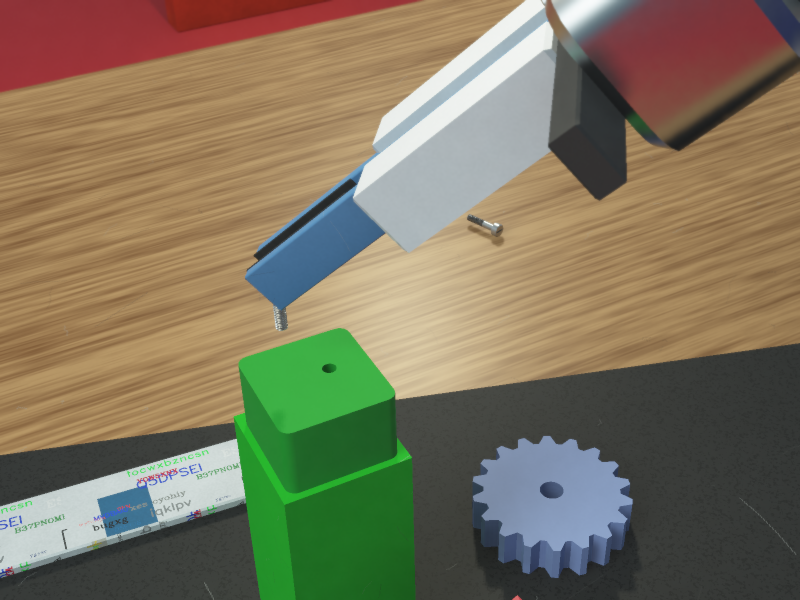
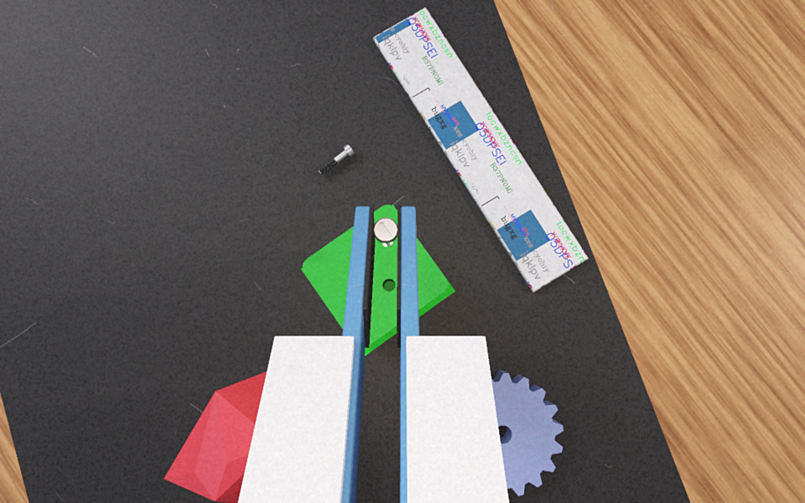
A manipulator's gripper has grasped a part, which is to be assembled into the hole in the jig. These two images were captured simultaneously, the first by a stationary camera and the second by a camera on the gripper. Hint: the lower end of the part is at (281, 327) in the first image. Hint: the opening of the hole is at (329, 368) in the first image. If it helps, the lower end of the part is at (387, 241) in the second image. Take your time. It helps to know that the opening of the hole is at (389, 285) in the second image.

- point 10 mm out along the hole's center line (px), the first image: (326, 335)
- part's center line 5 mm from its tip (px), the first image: (279, 310)
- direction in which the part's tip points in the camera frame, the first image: [0.04, 0.82, 0.57]
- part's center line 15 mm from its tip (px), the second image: (385, 231)
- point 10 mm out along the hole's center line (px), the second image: (388, 282)
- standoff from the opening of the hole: 11 mm
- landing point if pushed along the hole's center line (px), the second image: (388, 246)
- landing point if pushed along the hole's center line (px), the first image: (286, 365)

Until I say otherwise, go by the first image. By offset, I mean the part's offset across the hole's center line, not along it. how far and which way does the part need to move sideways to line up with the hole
10 mm right

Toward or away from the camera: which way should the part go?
Toward the camera

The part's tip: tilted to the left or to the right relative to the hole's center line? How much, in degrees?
right, 1°

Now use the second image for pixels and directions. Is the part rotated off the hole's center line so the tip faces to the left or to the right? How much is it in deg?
0°

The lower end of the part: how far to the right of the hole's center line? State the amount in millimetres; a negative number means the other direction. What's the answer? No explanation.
0

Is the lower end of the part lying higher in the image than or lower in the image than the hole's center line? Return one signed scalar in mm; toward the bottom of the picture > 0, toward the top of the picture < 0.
-11

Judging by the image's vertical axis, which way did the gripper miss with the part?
Up
